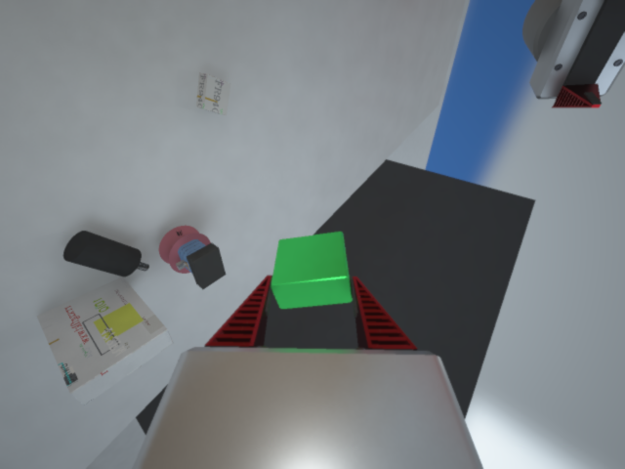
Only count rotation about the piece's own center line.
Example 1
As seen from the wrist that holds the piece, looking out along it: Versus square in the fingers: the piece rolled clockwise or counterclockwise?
counterclockwise
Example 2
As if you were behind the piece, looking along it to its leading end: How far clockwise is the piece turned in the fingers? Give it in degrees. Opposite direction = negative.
-10.6
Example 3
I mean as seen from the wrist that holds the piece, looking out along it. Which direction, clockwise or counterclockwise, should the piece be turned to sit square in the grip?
clockwise
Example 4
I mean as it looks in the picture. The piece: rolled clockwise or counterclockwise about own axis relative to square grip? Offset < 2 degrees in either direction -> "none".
counterclockwise
